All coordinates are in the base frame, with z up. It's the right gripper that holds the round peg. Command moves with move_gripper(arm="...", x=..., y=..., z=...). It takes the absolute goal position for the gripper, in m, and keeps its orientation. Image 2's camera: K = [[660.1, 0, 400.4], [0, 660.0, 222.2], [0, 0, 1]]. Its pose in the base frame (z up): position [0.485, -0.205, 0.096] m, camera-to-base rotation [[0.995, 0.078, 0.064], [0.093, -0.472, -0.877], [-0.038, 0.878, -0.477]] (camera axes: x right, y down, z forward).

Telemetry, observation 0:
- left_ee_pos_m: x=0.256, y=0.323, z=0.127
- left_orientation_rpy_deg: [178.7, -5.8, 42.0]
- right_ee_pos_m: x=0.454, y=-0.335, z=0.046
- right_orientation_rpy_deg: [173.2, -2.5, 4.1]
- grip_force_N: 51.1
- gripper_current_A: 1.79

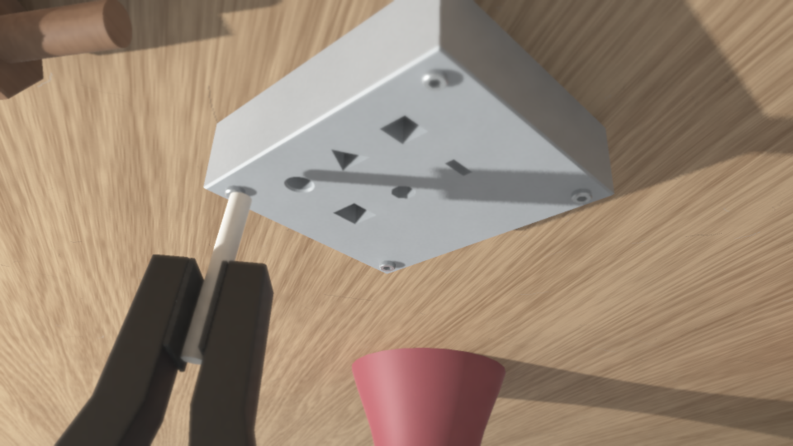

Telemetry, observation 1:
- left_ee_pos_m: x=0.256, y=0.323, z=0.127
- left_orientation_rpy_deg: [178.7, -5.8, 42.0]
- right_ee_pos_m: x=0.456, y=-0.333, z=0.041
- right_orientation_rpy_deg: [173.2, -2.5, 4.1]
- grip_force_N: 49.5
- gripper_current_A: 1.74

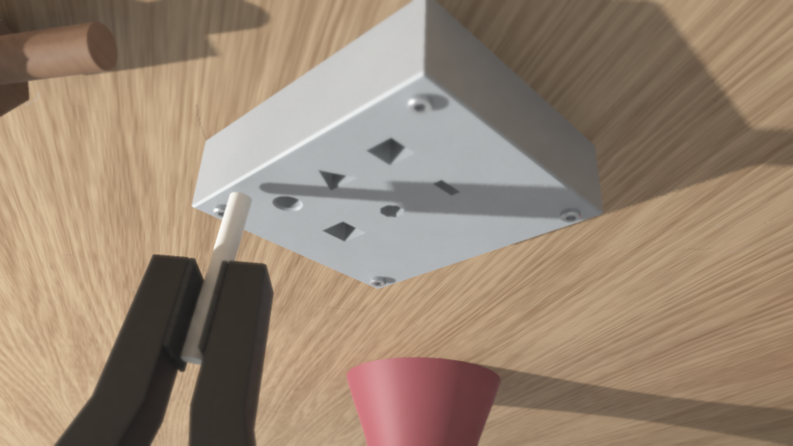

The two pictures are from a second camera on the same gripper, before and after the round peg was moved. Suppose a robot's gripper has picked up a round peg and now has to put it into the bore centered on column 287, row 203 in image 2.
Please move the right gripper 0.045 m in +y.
move_gripper(arm="right", x=0.456, y=-0.288, z=0.041)

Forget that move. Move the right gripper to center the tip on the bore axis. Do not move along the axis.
move_gripper(arm="right", x=0.466, y=-0.339, z=0.041)

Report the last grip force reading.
49.5 N
